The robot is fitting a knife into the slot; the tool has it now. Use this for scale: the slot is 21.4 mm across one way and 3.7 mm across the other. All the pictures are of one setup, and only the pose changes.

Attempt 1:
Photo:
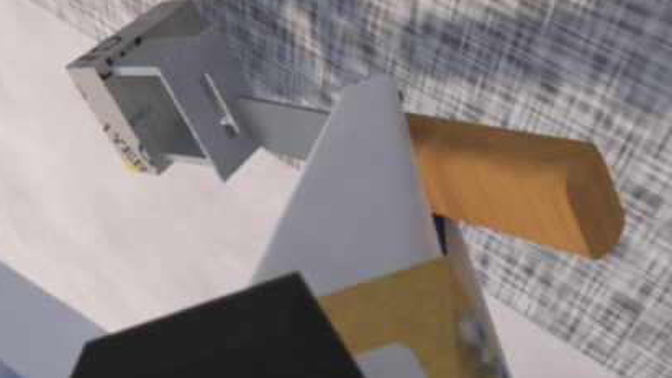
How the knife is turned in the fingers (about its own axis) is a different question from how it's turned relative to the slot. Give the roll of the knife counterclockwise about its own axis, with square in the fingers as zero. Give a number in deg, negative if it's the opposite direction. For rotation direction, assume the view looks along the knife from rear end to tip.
0.1
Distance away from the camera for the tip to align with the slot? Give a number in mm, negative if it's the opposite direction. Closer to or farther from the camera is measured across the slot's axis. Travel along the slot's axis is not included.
1.0
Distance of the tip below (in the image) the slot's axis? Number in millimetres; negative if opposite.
3.2
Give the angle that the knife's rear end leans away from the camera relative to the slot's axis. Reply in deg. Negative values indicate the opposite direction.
-4.6
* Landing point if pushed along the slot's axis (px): [215, 118]

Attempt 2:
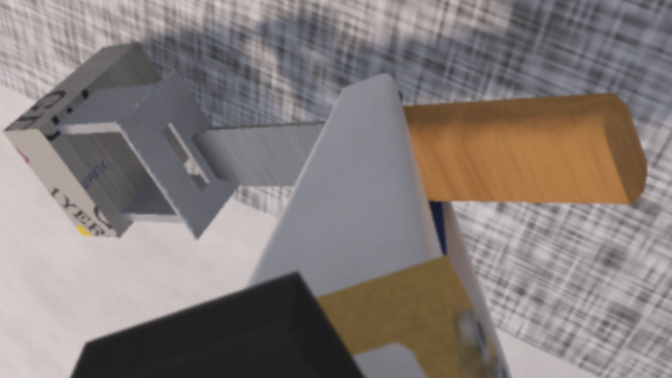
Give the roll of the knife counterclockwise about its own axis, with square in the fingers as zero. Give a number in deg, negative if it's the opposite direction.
0.0
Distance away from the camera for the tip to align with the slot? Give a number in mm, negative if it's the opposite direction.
0.0
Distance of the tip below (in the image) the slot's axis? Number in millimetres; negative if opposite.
0.0
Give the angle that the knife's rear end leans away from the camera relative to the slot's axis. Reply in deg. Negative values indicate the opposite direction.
0.0
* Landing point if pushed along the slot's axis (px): [186, 158]

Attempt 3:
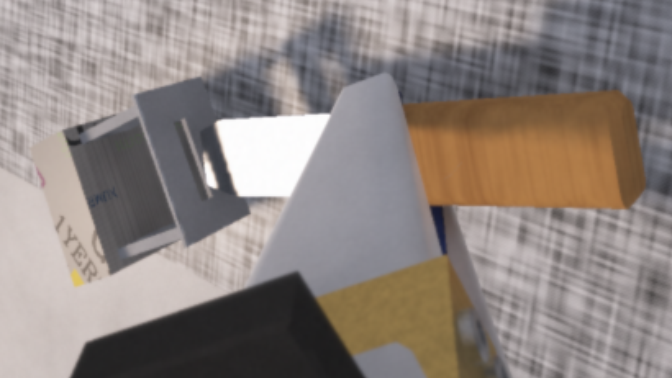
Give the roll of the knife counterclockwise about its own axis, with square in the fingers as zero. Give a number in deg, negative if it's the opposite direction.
-27.1
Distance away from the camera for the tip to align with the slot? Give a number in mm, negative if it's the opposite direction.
-2.0
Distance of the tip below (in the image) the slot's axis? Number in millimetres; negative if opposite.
0.8
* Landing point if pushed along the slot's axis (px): [200, 159]

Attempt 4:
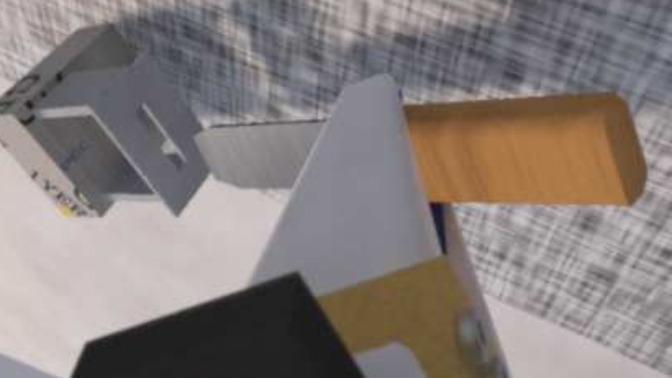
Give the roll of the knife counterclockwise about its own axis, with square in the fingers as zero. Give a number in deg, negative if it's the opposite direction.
-5.1
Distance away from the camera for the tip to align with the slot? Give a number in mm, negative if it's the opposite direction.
-4.2
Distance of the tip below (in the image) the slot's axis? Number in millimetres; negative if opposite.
5.3
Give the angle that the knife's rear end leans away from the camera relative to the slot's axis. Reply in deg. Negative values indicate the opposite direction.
0.0
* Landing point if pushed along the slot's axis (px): [174, 158]

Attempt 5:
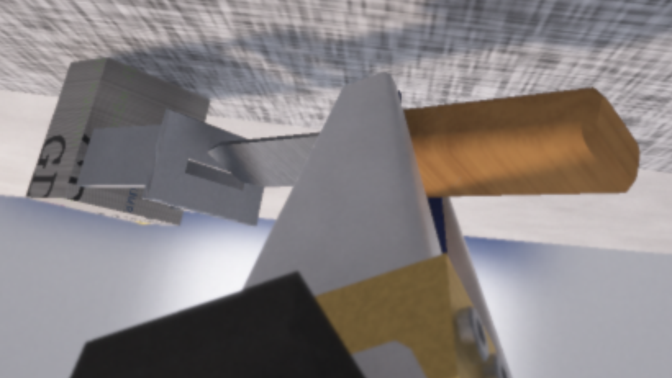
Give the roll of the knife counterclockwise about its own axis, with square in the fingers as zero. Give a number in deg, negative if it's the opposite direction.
12.7
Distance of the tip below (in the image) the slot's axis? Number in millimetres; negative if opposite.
-2.2
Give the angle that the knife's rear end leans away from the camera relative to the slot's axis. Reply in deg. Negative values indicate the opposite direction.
-6.7
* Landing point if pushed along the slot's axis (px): [215, 166]
